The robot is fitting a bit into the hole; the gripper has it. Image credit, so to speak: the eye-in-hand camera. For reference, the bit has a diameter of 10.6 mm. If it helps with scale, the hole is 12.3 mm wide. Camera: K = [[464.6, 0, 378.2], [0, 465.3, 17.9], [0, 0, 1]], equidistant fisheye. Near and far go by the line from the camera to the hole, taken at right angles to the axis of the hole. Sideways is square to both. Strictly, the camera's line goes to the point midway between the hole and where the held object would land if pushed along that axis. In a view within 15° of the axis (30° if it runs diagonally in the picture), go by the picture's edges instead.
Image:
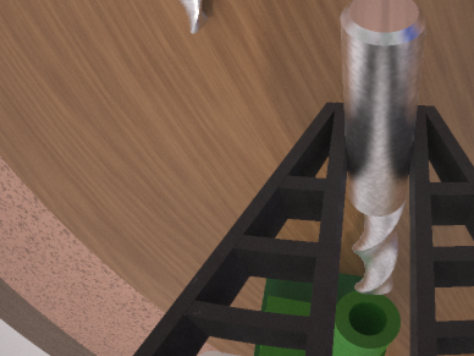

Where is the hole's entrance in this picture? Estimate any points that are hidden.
[367, 318]
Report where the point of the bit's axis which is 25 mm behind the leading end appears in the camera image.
[375, 251]
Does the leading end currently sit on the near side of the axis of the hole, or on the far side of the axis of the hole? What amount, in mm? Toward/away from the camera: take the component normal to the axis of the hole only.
2.0 mm to the near side
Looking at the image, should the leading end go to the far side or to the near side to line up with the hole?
far side
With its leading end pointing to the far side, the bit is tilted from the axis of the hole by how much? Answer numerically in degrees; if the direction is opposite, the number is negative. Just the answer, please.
13
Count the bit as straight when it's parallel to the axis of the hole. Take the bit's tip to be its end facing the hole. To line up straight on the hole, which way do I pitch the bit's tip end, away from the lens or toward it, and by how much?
Toward the lens, 13°
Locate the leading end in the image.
[373, 287]
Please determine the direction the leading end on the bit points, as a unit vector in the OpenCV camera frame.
[-0.02, 0.80, 0.60]
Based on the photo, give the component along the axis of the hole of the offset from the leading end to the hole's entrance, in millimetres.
22.4
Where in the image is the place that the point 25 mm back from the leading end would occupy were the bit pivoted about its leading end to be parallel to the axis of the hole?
[400, 240]
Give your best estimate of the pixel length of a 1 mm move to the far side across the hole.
2.7
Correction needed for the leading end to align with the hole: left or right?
right
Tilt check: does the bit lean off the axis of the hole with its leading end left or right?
right
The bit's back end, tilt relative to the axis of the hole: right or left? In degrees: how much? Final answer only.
9 deg left
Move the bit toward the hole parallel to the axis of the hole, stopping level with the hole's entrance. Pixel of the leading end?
[355, 317]
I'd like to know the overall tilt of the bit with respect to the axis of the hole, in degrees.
16
